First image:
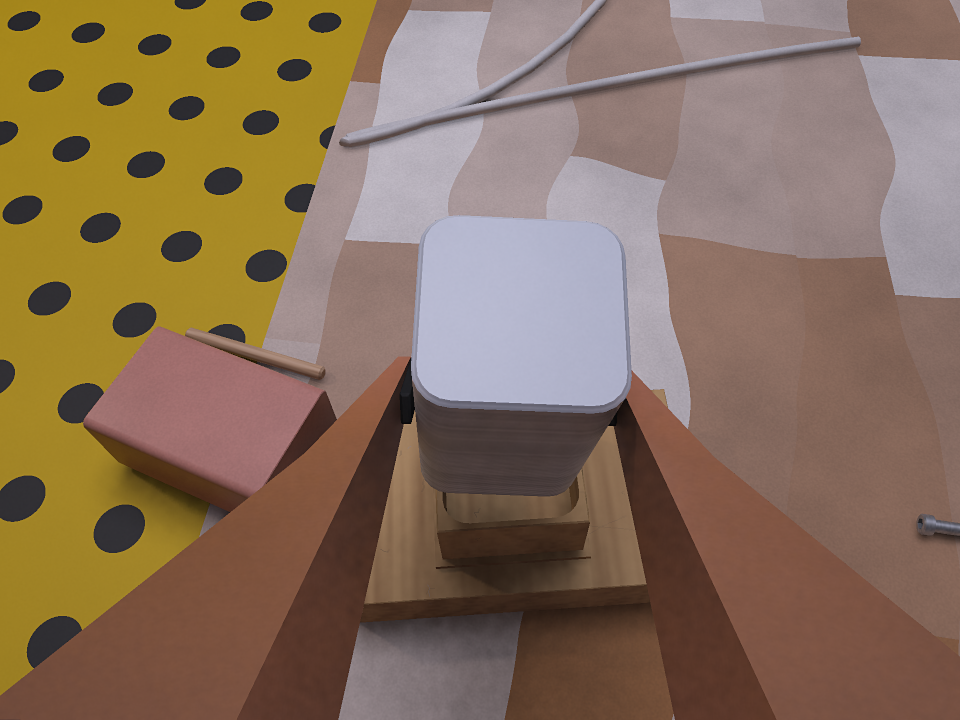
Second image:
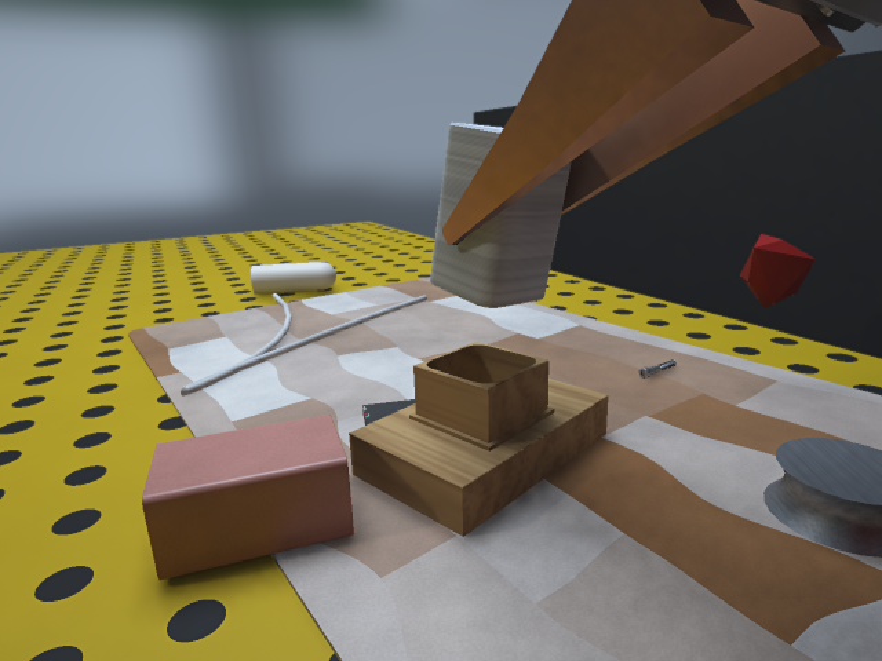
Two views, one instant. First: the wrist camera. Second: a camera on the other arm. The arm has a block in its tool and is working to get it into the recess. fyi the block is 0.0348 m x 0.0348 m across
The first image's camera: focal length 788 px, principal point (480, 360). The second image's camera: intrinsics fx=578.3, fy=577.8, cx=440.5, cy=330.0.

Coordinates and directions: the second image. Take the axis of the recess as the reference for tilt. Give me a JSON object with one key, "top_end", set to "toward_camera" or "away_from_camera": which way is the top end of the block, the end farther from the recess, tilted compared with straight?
{"top_end": "toward_camera"}
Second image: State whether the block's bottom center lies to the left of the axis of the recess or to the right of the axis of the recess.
Right
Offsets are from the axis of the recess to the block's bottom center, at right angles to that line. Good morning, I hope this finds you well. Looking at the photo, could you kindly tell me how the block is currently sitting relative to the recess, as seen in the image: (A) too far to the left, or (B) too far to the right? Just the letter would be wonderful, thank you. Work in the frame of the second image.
B
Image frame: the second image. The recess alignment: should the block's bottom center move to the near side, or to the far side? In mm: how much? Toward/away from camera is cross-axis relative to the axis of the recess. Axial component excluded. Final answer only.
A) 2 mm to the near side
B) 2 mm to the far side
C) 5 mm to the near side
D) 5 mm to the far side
D
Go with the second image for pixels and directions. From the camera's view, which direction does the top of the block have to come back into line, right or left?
Left
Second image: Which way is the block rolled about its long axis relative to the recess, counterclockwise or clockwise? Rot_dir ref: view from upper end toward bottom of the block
Clockwise
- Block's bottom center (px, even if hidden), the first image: (499, 420)
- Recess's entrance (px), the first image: (507, 456)
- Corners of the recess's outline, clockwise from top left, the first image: (438, 403), (565, 394), (582, 515), (443, 525)
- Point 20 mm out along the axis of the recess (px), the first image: (507, 422)
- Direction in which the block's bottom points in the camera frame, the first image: [-0.04, 0.39, 0.92]
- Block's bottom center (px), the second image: (486, 290)
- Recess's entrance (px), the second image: (481, 362)
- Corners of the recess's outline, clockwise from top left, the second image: (419, 364), (476, 342), (543, 359), (487, 386)
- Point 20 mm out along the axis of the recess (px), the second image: (480, 314)
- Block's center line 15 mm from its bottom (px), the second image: (492, 252)
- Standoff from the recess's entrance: 31 mm
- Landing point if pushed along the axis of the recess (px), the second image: (487, 366)
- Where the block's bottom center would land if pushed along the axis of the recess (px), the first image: (499, 475)
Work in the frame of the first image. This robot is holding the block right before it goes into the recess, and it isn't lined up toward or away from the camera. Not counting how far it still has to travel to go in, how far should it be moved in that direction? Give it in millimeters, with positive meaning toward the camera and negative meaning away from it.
-5 mm
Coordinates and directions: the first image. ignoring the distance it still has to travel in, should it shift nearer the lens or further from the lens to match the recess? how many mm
further from the lens, 5 mm
